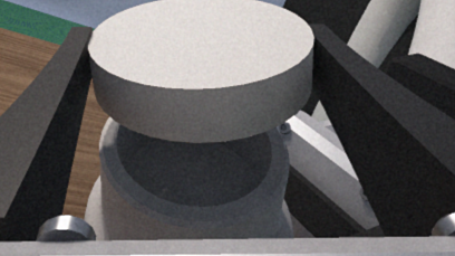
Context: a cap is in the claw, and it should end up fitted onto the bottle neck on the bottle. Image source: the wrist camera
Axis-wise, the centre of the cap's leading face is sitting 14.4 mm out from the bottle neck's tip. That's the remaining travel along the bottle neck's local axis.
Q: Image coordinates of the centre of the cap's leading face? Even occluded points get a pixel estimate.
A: [199, 73]

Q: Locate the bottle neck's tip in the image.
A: [193, 137]

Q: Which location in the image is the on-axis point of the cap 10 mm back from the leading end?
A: [197, 34]

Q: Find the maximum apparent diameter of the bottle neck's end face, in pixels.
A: 184 px

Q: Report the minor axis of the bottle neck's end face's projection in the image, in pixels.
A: 136 px

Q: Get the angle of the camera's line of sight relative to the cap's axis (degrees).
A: 61 degrees

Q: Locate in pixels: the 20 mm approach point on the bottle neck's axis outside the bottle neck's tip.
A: [198, 66]

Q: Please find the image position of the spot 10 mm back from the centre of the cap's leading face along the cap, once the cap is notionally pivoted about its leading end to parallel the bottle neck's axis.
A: [202, 36]

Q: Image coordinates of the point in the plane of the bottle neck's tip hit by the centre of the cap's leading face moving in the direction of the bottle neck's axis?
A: [196, 122]

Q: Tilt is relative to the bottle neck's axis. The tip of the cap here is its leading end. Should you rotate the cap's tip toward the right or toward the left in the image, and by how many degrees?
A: Toward the left, 6°

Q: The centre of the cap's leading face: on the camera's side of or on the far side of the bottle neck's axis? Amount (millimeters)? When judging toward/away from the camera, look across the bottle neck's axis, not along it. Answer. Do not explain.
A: far side, 5.5 mm

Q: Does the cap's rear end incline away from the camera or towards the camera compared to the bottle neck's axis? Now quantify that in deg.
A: away, 6 degrees

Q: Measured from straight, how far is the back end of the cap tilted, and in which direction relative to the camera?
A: 6°, away from the camera
